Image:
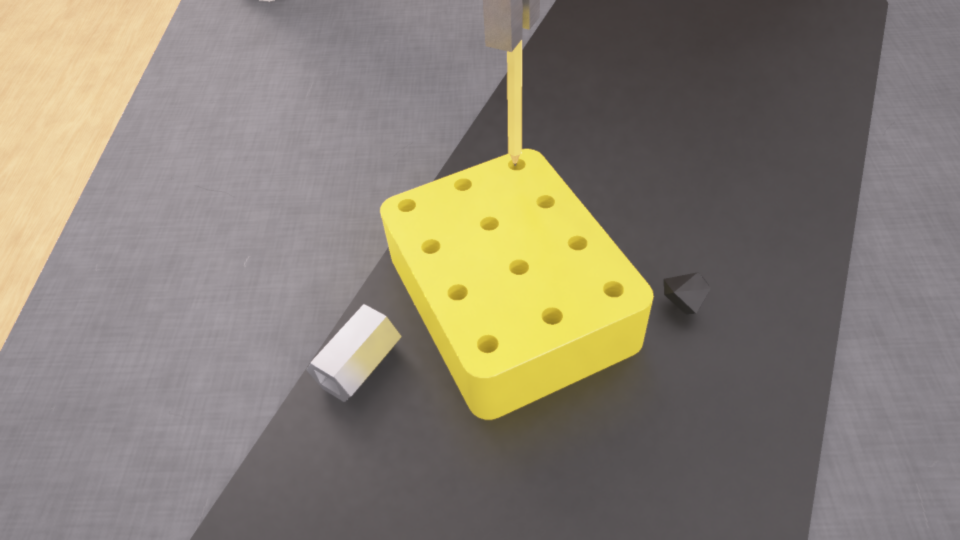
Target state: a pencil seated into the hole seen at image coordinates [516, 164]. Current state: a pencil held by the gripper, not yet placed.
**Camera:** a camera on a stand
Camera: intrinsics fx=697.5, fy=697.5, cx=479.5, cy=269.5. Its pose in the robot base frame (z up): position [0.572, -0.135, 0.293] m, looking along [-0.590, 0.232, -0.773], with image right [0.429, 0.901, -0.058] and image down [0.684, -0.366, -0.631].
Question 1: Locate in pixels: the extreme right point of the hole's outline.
(525, 164)
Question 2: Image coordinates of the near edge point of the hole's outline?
(517, 170)
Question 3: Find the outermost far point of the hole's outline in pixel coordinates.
(516, 158)
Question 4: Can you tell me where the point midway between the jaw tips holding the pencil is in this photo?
(513, 31)
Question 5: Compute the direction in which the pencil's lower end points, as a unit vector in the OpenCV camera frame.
[0.04, 0.66, 0.75]
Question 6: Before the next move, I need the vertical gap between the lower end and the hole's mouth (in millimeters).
11 mm
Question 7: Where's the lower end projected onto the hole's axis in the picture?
(516, 149)
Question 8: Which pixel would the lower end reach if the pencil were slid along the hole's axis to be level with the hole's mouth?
(515, 180)
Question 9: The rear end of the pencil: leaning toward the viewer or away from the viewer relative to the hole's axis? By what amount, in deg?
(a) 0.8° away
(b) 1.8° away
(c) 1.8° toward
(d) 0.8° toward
b
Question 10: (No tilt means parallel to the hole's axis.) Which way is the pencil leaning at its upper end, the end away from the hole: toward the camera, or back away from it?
Back away from it
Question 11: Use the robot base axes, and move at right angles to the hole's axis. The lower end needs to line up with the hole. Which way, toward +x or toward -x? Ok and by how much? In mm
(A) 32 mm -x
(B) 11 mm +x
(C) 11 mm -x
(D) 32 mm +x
C
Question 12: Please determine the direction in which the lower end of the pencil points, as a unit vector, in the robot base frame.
[0.02, -0.03, -1.00]
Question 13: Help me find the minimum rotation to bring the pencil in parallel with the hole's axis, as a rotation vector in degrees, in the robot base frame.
[2, 1, 0]
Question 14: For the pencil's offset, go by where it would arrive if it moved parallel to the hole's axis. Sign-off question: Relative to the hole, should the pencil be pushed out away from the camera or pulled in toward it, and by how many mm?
Out away from the camera, 12 mm
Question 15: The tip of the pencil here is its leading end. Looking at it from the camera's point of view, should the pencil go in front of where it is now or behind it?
behind
